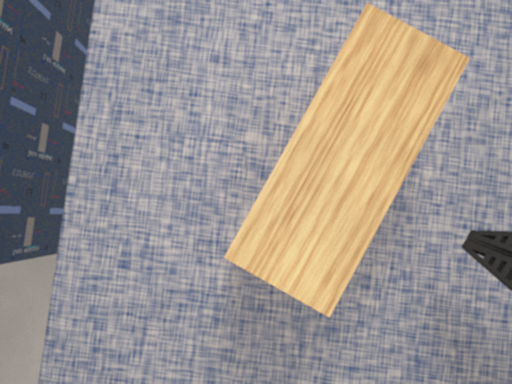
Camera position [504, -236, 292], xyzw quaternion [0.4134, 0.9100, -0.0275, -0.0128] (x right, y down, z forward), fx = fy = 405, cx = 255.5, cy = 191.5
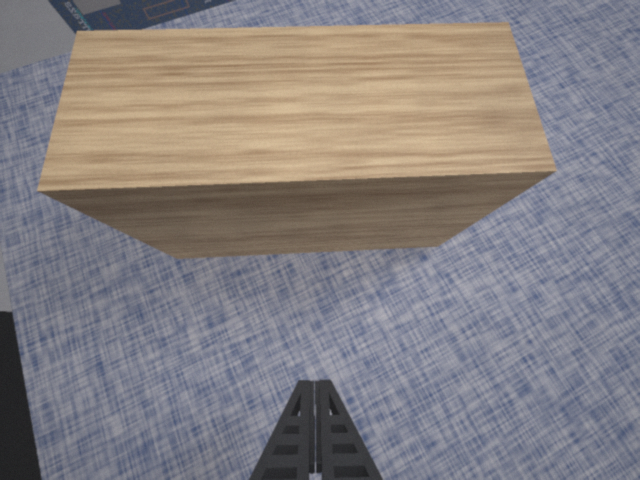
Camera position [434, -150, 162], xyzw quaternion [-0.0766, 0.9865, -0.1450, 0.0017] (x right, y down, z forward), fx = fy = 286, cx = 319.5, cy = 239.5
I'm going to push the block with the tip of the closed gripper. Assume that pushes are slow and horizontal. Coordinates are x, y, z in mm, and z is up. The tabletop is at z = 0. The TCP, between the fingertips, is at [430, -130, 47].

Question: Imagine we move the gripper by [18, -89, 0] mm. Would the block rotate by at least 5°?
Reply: No

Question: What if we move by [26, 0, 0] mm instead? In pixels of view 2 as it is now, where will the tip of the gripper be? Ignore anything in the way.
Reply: [245, 373]

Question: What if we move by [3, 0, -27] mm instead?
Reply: [307, 371]
